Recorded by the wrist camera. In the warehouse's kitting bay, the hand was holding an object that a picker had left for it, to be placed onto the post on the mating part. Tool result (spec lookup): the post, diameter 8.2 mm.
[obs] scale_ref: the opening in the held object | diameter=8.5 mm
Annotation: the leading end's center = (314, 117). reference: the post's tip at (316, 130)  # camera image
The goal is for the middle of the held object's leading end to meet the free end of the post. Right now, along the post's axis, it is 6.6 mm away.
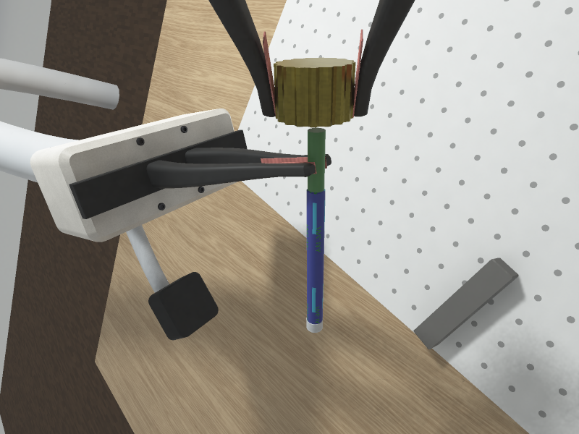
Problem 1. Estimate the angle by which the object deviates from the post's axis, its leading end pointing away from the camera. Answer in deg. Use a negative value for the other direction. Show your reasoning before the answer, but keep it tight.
If it were straight, the object would be seen about 76° from end-on
It's seen about 76° from end-on
Its rear end leans 76 - 76 = 0°
=> 0

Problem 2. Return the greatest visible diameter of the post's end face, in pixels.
18 px

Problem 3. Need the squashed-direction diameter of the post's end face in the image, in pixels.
5 px

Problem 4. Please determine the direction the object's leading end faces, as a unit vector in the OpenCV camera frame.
[0.03, 0.88, 0.47]

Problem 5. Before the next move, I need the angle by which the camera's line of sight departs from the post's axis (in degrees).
75°

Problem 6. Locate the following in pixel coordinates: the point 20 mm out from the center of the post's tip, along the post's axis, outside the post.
(317, 84)

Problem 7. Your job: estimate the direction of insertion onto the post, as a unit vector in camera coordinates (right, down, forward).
[0.03, 0.89, 0.46]

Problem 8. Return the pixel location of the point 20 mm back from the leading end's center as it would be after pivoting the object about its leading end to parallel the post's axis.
(314, 69)

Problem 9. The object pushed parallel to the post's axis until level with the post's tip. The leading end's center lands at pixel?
(313, 131)
